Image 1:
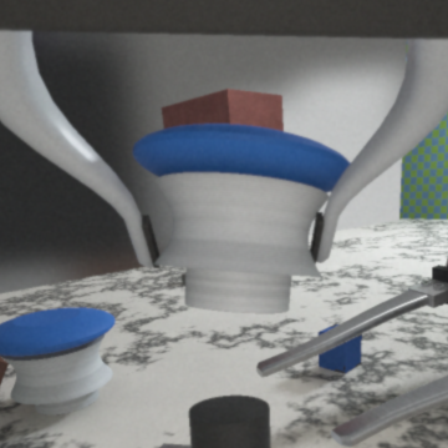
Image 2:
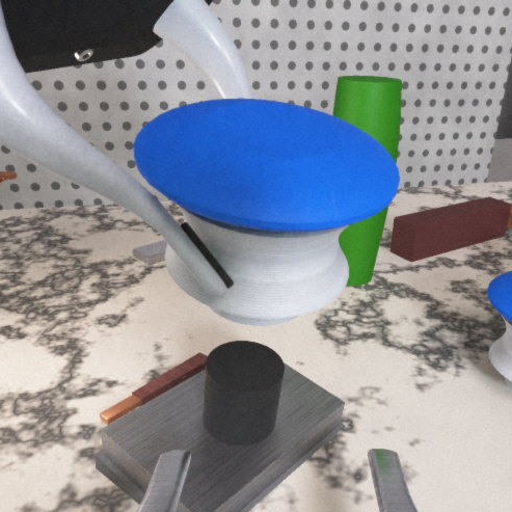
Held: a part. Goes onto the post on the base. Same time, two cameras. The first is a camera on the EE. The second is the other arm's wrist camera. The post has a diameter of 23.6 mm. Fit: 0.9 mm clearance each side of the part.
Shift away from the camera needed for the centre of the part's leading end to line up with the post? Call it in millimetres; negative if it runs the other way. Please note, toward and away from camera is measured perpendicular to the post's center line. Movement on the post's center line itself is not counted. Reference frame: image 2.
+4.0
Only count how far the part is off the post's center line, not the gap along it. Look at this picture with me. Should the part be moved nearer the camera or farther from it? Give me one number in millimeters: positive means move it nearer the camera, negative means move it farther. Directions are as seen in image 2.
-4.0 mm
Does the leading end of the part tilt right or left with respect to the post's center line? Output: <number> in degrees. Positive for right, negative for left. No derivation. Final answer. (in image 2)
0
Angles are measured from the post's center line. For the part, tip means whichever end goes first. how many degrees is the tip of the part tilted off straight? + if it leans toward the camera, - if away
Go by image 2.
-6°
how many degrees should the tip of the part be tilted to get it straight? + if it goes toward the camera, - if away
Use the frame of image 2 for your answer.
+6°
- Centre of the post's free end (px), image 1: (229, 408)
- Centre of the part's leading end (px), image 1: (237, 307)
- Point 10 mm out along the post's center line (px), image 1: (227, 375)
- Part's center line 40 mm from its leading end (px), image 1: (246, 158)
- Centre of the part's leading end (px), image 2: (255, 289)
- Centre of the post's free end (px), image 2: (245, 364)
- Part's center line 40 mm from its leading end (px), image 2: (271, 145)
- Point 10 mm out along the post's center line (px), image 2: (248, 338)
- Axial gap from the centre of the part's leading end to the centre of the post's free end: 29.3 mm
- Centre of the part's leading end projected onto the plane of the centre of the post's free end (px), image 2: (245, 373)
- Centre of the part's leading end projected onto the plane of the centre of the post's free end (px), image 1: (241, 405)
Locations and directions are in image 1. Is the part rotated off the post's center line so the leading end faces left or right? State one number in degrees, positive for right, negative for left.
-6
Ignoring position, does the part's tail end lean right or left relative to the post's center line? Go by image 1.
Right
